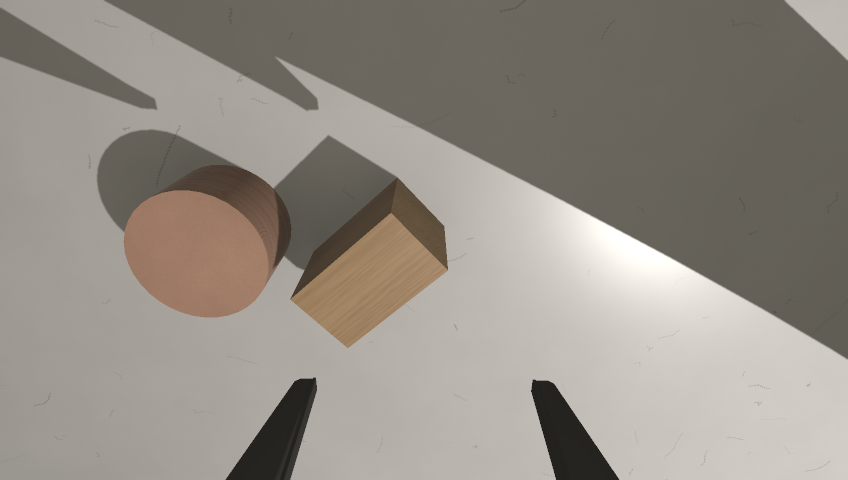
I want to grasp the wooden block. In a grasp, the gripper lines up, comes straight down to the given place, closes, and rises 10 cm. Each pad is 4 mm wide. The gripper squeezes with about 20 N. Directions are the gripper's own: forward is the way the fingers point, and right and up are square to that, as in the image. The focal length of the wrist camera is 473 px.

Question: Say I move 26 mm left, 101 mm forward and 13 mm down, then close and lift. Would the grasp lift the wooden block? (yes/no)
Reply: yes
